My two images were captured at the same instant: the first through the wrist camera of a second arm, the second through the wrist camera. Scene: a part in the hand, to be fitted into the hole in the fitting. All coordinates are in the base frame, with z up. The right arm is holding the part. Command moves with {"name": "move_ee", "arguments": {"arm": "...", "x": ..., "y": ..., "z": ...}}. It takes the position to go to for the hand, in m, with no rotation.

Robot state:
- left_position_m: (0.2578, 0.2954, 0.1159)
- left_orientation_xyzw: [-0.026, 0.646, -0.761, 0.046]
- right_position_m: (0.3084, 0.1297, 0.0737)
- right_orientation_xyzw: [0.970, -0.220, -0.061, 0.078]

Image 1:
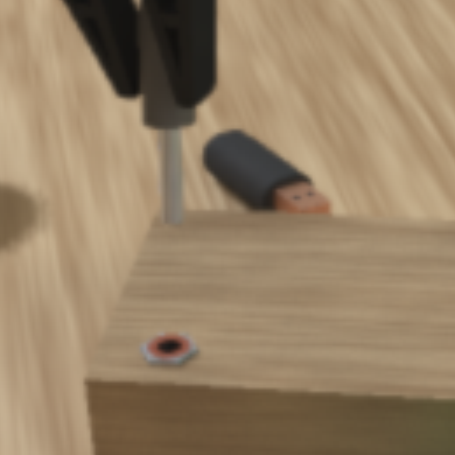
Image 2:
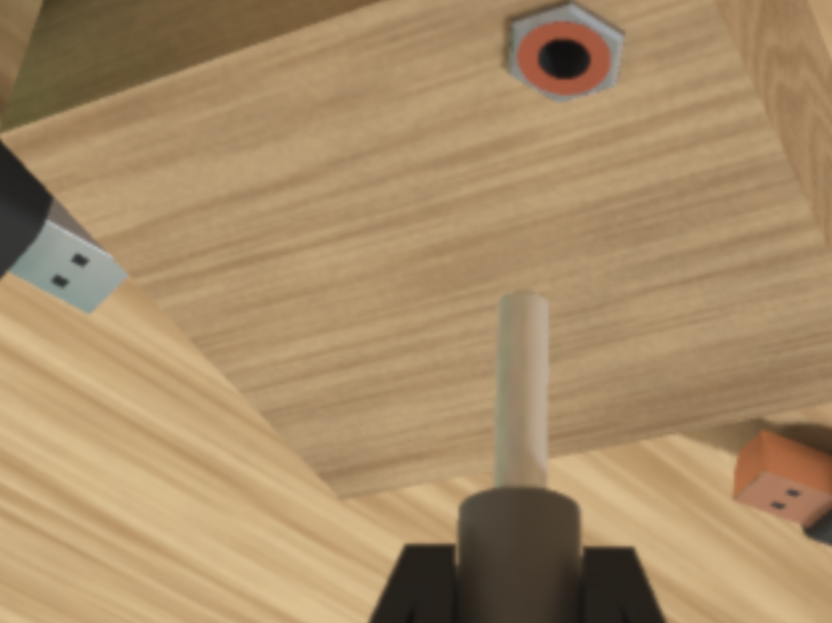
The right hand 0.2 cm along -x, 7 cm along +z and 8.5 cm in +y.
{"name": "move_ee", "arguments": {"arm": "right", "x": 0.3064, "y": 0.2147, "z": 0.1437}}
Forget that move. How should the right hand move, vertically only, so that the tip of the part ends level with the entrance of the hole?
{"name": "move_ee", "arguments": {"arm": "right", "x": 0.3084, "y": 0.1297, "z": 0.0497}}
